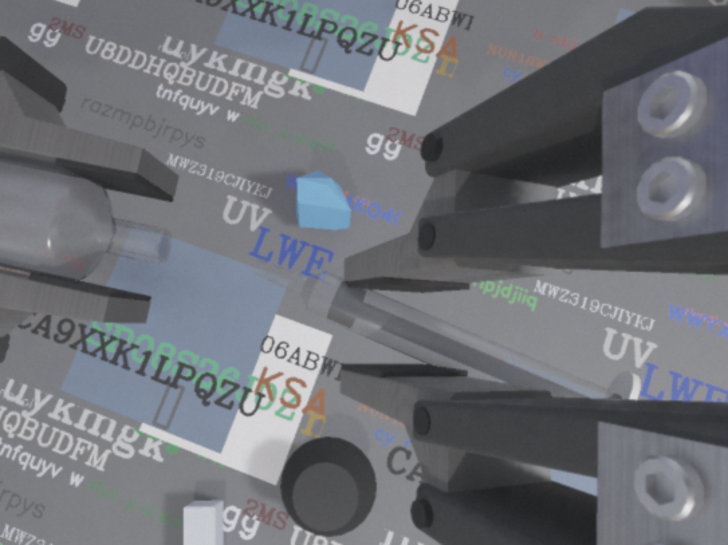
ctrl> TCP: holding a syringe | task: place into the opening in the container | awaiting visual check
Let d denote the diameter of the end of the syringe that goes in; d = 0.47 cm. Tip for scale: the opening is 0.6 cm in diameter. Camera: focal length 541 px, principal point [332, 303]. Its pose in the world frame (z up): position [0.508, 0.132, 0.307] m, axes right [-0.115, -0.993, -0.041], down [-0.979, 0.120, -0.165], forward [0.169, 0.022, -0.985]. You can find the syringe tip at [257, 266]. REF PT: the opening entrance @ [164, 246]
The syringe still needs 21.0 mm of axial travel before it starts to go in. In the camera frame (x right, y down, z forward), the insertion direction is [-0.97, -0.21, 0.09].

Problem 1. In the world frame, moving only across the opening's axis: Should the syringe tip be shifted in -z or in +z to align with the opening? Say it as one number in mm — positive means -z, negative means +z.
-5.9
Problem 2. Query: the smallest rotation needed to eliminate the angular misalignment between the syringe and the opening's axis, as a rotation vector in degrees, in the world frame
[0, 0, 11]
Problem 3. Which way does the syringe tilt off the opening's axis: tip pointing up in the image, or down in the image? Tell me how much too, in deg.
up, 11°
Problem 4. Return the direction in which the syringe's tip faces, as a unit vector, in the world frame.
[0.50, 0.86, 0.00]
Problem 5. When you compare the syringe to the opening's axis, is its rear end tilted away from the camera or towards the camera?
towards
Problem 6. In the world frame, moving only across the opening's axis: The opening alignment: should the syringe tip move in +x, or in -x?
-x
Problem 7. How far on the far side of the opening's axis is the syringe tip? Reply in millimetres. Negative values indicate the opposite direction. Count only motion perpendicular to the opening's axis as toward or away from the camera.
6.0
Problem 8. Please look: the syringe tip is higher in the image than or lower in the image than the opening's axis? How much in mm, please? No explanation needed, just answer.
lower, 0.1 mm
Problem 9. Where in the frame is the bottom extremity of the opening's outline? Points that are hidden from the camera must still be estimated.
[162, 259]
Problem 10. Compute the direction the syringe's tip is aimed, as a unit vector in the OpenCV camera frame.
[-0.91, -0.39, 0.11]
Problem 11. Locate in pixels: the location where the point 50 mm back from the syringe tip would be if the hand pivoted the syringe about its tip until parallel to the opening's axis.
[463, 309]
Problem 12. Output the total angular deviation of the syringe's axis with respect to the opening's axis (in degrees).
11°
